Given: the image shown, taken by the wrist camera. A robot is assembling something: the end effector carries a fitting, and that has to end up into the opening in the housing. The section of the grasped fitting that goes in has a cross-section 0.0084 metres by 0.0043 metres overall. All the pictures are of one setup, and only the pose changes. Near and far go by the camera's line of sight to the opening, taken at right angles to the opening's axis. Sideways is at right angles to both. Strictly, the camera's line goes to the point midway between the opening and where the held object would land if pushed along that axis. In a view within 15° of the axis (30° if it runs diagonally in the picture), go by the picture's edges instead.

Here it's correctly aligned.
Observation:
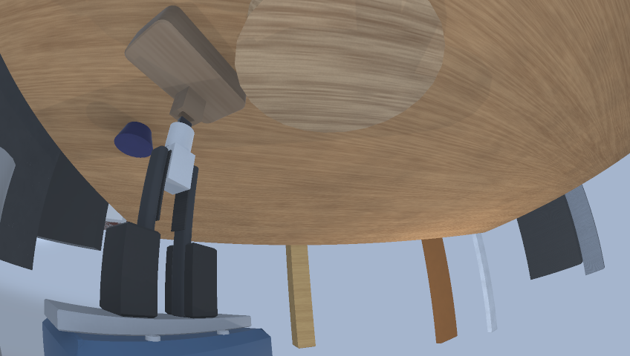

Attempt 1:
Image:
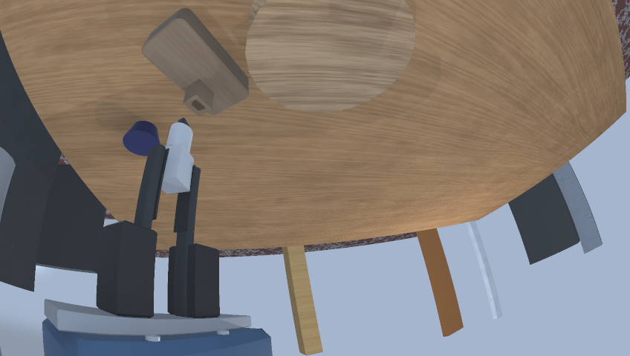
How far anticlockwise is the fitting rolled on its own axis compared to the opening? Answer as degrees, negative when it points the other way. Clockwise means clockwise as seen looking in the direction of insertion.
-21

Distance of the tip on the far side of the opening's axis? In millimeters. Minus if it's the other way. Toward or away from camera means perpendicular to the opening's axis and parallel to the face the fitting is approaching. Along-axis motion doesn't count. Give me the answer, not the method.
-5.0

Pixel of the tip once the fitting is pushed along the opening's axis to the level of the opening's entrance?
(188, 98)

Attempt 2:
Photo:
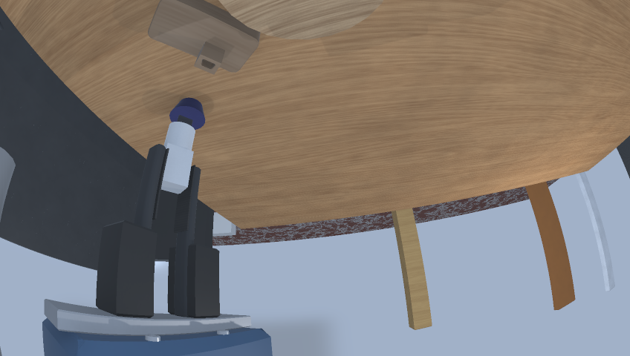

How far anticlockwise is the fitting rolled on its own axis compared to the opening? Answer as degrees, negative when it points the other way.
-4

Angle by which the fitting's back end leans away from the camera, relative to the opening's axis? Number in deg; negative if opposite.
+4

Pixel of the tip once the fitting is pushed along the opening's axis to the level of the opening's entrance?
(201, 65)

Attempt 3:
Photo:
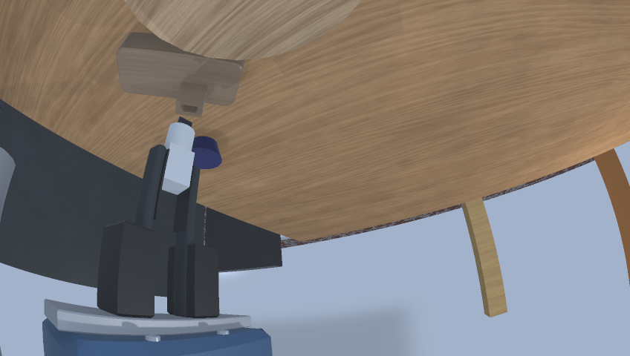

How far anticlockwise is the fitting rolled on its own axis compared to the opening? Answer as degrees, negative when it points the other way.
-28

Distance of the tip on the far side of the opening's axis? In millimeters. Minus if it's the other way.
+2.8

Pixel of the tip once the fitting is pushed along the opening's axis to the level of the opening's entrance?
(186, 112)

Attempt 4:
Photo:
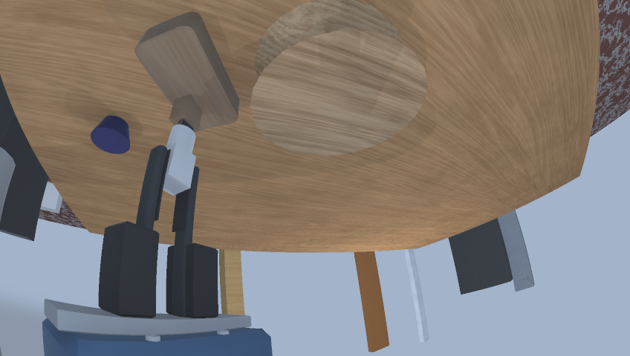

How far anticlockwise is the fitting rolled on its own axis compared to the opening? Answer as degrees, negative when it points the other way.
+17

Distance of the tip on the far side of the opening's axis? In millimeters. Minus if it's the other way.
-1.0

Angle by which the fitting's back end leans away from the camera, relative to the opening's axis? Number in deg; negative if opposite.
-5

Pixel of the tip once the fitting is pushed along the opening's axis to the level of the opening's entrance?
(186, 124)

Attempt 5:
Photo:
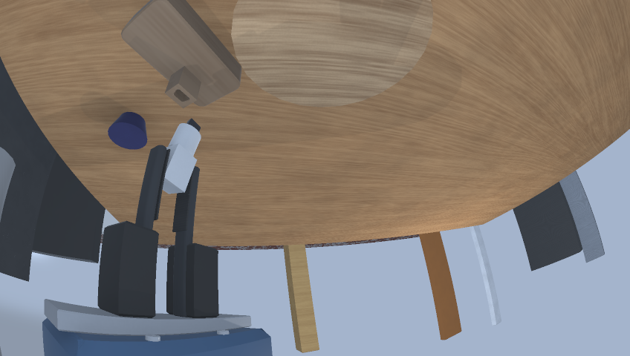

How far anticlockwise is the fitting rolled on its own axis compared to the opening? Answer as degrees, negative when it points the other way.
-1

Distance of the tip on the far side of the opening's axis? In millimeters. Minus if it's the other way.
+6.6

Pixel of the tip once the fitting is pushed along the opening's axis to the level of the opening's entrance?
(196, 108)

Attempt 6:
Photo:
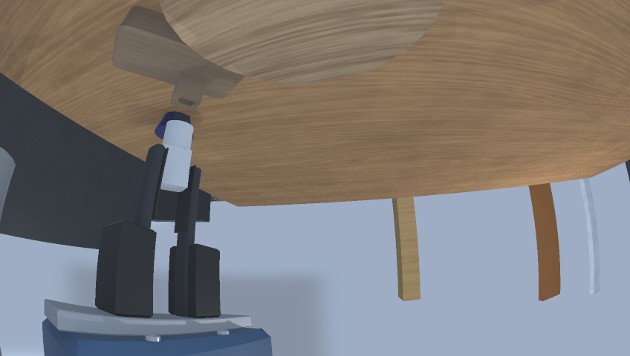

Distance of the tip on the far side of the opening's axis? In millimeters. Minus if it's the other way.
+0.4

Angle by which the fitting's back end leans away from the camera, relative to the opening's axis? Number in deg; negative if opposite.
0

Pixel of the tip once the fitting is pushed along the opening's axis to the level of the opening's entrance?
(185, 103)

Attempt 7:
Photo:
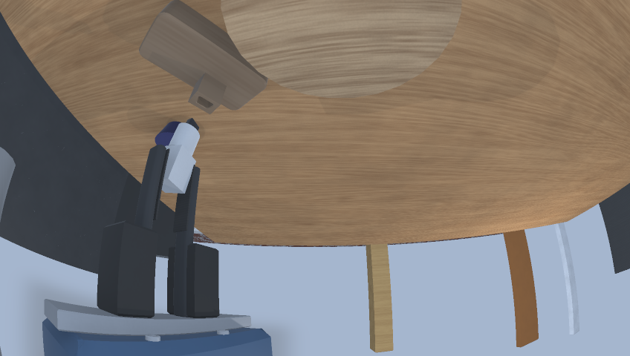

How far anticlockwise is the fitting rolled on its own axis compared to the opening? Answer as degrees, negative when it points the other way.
-31

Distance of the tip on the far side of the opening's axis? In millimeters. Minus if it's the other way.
+6.9

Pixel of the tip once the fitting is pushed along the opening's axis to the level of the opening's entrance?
(197, 109)
